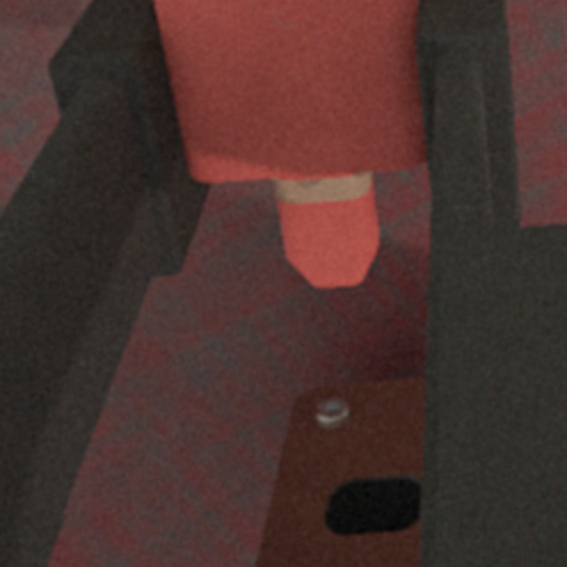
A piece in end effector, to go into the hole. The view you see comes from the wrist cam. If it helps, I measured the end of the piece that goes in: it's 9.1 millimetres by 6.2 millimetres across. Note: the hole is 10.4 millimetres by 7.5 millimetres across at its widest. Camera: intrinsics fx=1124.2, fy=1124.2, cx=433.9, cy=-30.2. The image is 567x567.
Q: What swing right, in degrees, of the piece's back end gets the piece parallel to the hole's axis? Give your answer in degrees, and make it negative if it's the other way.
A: -3

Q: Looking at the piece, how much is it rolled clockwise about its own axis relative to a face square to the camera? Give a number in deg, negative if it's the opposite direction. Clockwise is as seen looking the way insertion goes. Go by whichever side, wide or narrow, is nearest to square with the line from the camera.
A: 11

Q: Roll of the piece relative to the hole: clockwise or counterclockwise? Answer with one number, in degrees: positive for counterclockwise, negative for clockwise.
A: 1

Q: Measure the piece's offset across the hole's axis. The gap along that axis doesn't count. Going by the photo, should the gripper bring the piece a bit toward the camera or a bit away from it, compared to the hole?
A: A bit toward the camera, 2.4 mm.

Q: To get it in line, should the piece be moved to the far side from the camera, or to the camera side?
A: To the camera side, 2.4 mm.

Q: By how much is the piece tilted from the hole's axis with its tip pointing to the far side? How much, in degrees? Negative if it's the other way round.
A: 5

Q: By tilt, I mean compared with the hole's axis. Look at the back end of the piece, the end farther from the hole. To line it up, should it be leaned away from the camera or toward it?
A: Away

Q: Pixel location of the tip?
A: [337, 274]

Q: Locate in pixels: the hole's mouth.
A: [375, 504]

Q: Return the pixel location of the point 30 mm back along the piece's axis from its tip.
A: [298, 7]

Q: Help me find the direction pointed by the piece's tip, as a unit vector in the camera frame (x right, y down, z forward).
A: [0.08, 0.91, 0.40]

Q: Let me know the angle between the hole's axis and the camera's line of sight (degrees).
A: 47°

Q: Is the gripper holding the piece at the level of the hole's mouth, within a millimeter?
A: no

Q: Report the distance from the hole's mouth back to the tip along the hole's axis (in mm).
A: 27.0 mm

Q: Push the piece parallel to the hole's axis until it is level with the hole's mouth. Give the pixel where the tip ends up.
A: [380, 485]
